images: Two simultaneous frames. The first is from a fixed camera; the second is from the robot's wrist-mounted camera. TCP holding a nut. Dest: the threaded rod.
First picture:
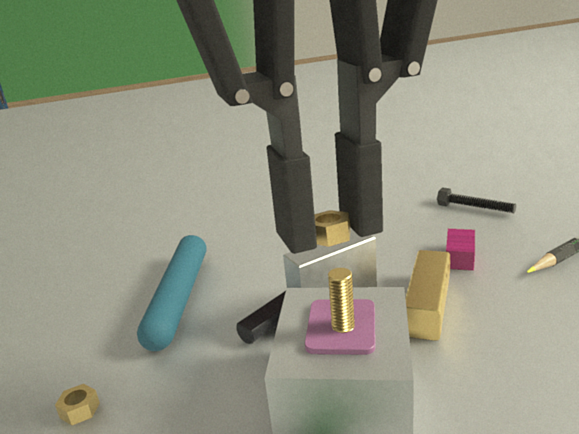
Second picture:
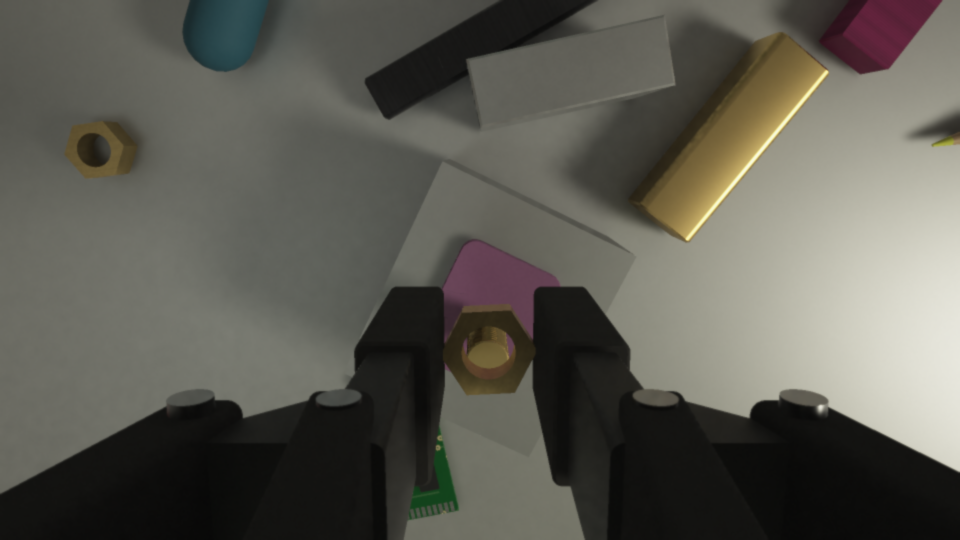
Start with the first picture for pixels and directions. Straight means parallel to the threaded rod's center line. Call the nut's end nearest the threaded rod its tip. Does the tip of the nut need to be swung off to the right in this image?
No.
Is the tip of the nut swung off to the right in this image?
Yes.
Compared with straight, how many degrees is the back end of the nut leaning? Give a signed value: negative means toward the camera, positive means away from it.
+4°
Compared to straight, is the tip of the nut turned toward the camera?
Yes
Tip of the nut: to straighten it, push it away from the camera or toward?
Away
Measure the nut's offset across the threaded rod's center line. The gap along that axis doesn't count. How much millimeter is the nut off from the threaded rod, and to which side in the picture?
2.8 mm to the left
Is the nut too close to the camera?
No.
